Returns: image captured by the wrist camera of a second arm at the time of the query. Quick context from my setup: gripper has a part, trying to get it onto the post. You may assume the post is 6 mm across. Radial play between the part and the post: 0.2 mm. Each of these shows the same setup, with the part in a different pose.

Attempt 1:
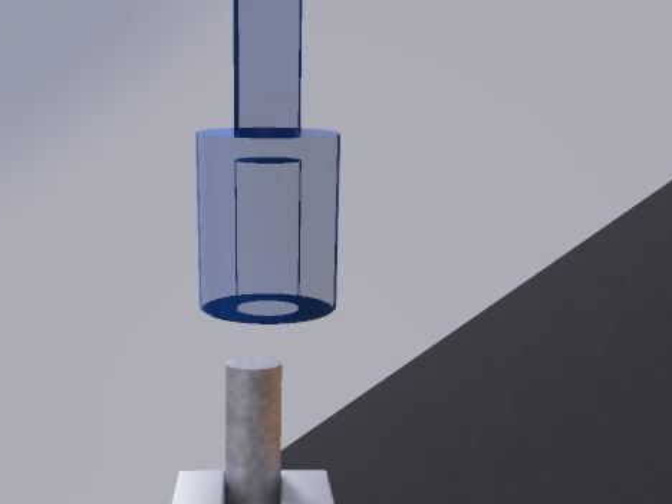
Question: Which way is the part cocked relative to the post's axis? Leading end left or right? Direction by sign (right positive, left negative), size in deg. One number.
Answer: +0.4
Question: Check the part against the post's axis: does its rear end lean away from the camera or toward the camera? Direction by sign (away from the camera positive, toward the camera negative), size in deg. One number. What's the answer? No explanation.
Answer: -3.3
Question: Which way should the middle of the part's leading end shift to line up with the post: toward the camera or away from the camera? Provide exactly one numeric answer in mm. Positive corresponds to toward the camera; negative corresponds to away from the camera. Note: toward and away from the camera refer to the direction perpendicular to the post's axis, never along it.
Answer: -1.8
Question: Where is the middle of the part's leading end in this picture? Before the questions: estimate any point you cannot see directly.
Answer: [267, 308]
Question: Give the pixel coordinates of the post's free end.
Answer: [253, 362]
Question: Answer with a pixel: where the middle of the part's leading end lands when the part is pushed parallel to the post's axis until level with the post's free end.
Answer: [267, 366]
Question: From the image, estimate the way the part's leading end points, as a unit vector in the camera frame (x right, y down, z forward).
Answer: [0.00, 0.94, 0.35]
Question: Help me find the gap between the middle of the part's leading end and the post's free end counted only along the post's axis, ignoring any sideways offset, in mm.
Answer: 6.2 mm

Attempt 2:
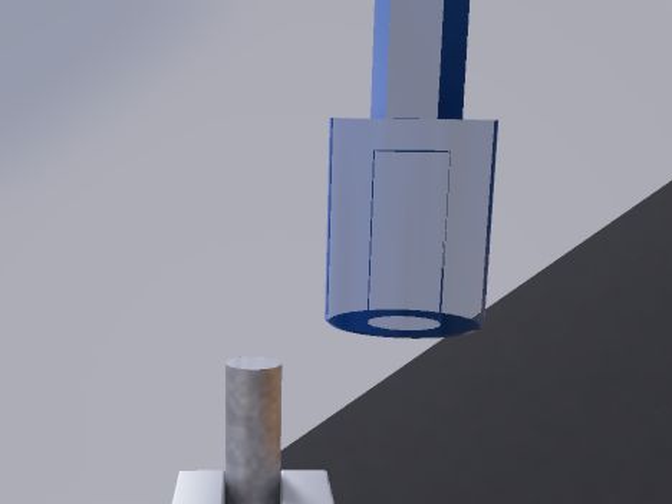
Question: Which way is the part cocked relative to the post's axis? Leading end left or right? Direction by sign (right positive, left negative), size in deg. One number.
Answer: 0.0
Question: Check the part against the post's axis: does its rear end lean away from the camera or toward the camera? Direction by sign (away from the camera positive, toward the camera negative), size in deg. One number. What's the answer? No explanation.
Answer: 0.0
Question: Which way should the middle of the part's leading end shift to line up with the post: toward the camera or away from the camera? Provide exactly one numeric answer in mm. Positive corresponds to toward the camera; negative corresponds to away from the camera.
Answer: -15.6
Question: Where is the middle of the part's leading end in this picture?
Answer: [403, 322]
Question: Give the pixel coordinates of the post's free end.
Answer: [253, 362]
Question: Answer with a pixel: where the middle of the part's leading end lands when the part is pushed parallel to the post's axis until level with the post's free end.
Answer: [399, 405]
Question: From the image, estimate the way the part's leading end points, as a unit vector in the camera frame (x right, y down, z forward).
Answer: [-0.01, 0.96, 0.29]
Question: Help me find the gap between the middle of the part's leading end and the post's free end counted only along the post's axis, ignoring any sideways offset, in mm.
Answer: 7.6 mm

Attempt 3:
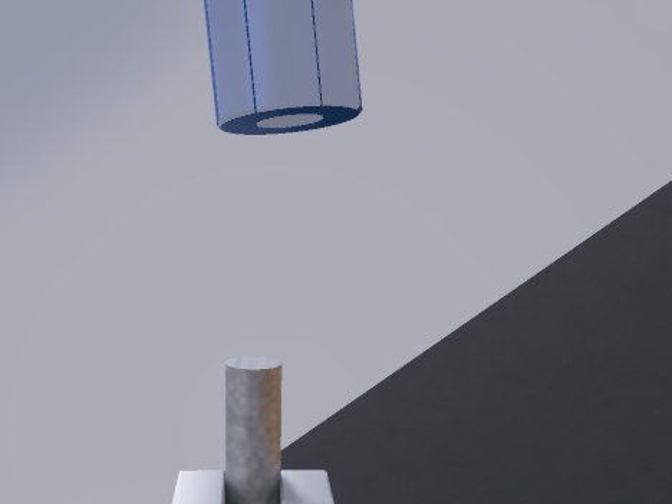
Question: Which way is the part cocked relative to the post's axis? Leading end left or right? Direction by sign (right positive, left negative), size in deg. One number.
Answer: +6.3
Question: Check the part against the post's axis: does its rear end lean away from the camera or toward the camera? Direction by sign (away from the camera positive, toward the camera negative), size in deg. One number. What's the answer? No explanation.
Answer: +10.2
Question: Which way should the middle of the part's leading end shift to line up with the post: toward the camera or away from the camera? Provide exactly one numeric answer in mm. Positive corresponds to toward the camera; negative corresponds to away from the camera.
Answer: -3.6
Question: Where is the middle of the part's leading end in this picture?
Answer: [289, 121]
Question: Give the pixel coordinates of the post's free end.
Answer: [253, 362]
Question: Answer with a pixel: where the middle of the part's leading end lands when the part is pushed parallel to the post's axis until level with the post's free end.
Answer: [286, 371]
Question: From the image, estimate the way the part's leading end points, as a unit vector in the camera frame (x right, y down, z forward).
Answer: [0.10, 0.99, 0.12]
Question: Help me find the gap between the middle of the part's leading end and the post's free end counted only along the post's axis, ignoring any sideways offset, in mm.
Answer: 24.5 mm

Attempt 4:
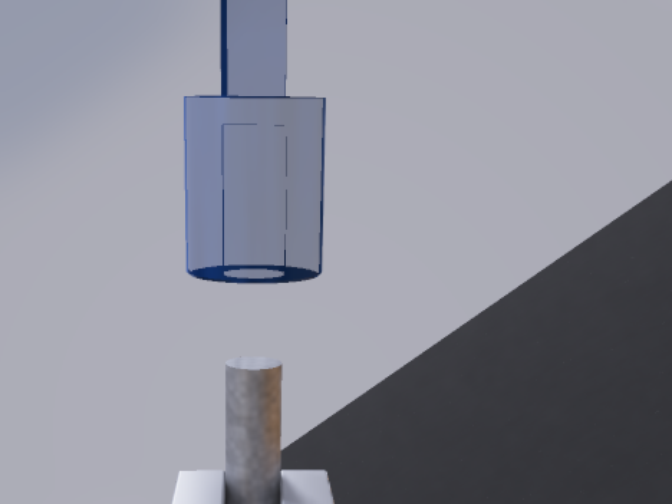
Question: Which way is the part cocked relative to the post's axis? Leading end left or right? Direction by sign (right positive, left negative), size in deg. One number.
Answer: 0.0
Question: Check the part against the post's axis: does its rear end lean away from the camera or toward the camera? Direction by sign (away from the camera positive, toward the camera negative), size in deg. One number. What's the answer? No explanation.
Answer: 0.0
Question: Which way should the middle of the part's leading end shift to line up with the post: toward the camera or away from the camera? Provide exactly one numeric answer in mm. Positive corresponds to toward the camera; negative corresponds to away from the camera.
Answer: 0.0
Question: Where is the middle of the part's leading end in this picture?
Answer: [254, 273]
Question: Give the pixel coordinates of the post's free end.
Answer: [253, 362]
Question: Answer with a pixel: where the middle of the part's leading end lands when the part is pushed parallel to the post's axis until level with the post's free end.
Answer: [253, 362]
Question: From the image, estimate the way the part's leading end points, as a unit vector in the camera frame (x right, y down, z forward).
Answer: [-0.01, 0.96, 0.29]
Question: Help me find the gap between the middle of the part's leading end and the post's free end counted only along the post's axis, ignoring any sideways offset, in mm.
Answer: 9.4 mm

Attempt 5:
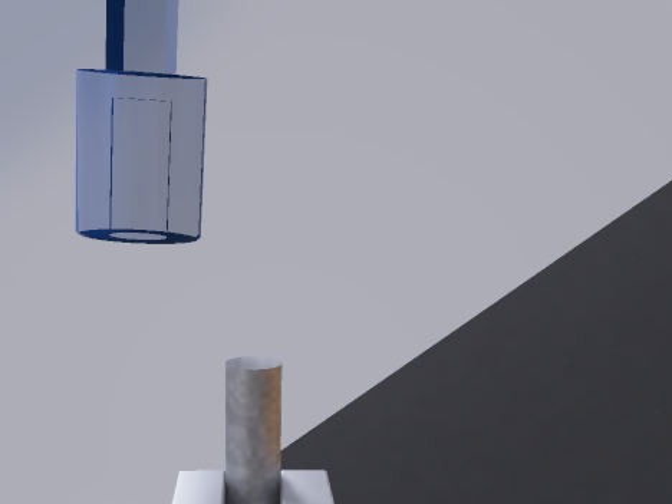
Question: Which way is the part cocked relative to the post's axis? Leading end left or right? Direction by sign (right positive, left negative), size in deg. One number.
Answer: -3.0
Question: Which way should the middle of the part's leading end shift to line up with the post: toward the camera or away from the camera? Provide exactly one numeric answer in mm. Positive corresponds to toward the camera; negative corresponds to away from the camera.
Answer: +12.2
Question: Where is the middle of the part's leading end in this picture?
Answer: [138, 236]
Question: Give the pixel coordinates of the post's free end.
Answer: [253, 362]
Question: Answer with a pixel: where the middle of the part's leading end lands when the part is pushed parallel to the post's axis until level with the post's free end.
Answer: [141, 339]
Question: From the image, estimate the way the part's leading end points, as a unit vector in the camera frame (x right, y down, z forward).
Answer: [-0.06, 0.96, 0.29]
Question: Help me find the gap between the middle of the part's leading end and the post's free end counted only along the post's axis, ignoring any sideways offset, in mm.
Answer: 11.8 mm

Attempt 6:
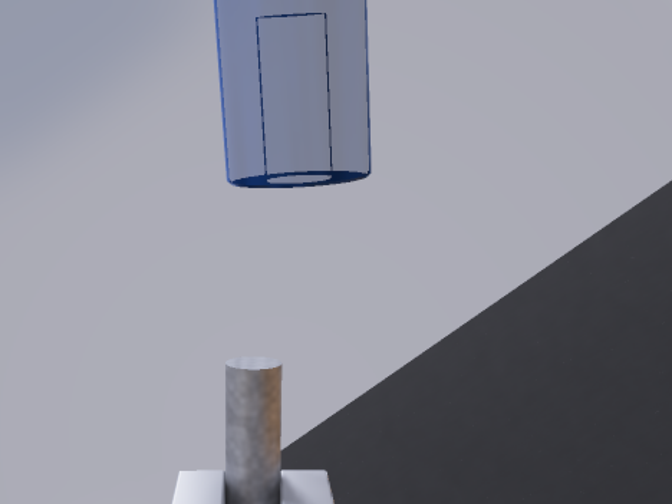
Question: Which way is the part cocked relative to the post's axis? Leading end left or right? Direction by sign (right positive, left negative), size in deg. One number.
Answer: +3.9
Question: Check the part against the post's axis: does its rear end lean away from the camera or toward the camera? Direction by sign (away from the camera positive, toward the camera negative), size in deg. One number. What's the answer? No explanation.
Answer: -3.0
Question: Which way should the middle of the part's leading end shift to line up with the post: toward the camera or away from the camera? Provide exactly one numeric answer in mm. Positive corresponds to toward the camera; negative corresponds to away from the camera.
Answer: -4.0
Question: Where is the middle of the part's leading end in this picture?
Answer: [299, 179]
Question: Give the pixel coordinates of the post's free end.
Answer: [253, 362]
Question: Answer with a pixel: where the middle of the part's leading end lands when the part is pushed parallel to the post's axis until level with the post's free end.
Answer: [295, 372]
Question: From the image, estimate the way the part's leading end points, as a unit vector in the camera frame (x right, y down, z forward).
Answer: [0.06, 0.94, 0.34]
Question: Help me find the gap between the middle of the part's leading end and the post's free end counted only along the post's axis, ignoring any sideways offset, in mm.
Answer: 19.1 mm

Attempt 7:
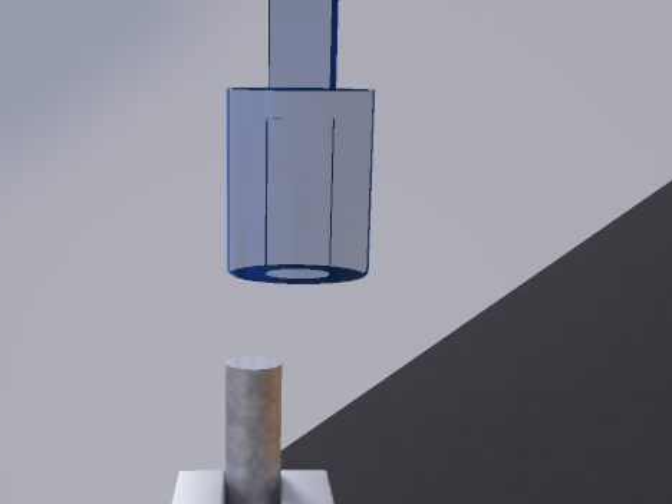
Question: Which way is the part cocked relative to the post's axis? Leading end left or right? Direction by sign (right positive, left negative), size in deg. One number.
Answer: 0.0
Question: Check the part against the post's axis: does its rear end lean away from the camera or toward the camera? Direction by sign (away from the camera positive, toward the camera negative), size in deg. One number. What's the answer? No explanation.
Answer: 0.0
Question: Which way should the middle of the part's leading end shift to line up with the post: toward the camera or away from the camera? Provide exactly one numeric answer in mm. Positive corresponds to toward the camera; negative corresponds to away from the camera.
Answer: -4.3
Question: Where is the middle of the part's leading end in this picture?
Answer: [297, 273]
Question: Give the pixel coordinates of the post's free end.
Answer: [253, 362]
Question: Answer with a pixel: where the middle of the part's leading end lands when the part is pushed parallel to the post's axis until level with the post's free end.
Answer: [295, 373]
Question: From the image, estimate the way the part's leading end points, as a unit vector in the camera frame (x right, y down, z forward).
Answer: [-0.01, 0.96, 0.29]
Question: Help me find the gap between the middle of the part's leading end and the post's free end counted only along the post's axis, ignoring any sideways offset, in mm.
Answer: 10.1 mm
